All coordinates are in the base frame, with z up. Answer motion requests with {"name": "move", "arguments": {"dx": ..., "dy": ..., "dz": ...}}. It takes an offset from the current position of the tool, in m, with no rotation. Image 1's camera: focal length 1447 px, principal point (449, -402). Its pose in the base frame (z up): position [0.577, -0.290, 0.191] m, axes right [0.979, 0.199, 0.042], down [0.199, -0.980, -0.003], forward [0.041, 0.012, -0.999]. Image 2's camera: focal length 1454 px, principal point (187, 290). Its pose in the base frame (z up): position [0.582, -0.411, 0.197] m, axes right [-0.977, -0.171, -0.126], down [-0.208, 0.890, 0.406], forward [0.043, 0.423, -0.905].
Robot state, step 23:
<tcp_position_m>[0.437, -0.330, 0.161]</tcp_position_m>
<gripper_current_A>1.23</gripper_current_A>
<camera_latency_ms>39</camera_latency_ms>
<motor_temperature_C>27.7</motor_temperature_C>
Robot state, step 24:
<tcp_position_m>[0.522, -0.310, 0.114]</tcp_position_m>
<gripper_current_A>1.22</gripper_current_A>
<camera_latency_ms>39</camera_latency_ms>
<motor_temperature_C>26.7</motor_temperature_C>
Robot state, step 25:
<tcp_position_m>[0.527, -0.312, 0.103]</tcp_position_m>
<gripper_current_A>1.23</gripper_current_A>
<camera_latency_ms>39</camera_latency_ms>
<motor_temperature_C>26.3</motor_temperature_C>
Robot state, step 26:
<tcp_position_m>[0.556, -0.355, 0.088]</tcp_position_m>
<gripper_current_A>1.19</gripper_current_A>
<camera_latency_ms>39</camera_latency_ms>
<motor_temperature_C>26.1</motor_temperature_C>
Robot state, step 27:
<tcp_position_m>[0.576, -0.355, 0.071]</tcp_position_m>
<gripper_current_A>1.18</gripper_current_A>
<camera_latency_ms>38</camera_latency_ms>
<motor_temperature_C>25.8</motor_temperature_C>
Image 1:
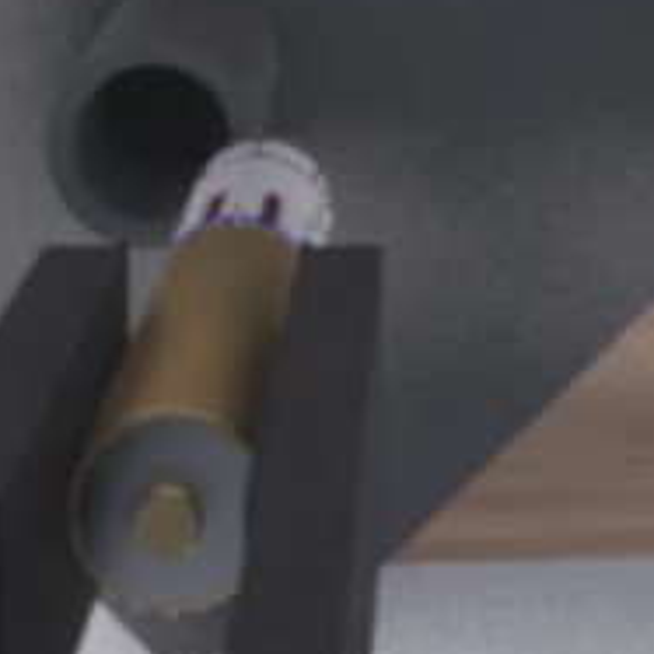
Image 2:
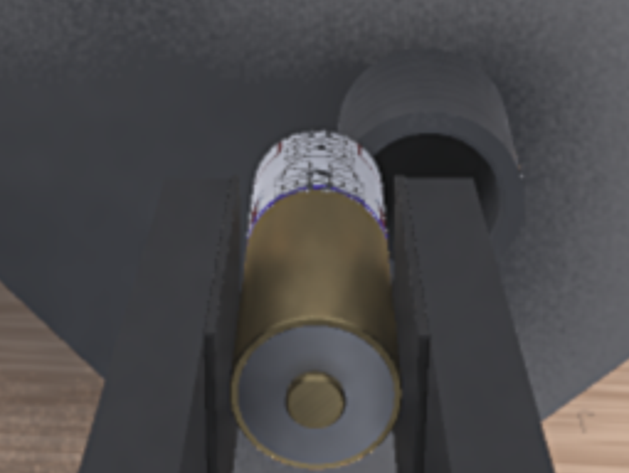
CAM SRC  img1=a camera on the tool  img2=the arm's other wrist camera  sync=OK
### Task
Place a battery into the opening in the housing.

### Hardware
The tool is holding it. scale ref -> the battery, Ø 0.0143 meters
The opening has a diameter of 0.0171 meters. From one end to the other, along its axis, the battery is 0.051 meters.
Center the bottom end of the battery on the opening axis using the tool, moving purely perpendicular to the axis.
{"name": "move", "arguments": {"dx": -0.013, "dy": 0.002, "dz": 0.000}}

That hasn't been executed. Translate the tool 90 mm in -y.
{"name": "move", "arguments": {"dx": 0.000, "dy": -0.090, "dz": 0.000}}
